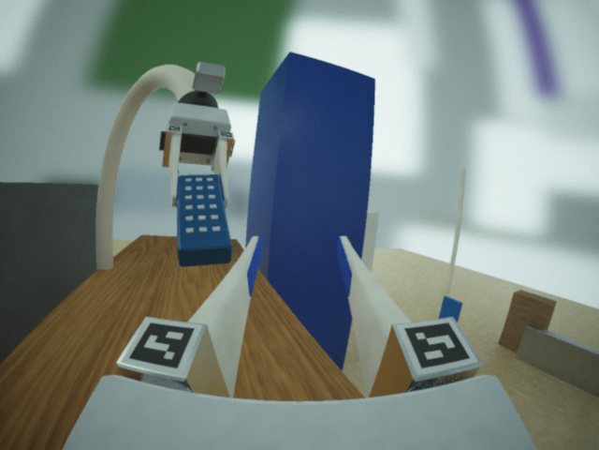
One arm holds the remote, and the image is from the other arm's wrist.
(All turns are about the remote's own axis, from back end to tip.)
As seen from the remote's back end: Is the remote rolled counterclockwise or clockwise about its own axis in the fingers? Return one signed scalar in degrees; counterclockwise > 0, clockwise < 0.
-7
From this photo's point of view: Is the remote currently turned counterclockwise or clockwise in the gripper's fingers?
Counterclockwise
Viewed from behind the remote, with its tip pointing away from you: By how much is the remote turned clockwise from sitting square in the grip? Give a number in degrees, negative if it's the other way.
7
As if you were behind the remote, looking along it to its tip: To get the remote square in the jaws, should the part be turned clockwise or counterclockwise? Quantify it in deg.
7° counterclockwise
